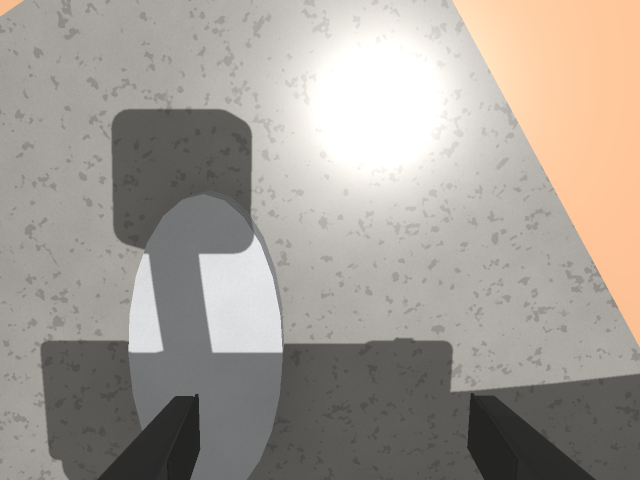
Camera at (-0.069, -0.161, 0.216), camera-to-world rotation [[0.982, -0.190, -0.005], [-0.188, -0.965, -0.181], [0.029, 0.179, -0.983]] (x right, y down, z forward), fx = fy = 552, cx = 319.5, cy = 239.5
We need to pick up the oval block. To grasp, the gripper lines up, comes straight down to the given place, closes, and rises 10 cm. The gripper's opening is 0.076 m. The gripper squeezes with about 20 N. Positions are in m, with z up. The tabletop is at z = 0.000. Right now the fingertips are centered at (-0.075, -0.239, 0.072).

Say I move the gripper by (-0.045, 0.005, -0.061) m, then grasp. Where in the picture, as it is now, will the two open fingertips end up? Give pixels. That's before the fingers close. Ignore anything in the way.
(112, 352) and (308, 352)

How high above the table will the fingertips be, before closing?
0.011 m

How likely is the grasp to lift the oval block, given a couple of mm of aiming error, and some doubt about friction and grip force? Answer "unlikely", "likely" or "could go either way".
likely
